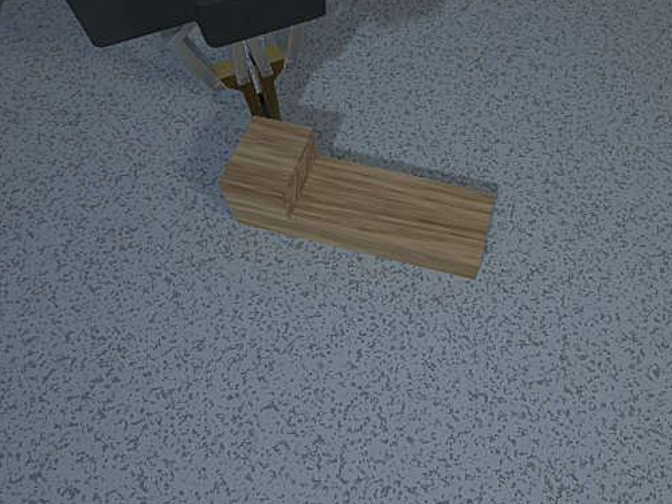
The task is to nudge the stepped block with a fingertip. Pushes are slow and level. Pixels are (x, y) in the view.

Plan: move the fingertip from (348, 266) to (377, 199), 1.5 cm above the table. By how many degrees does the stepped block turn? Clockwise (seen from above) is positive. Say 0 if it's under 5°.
-28
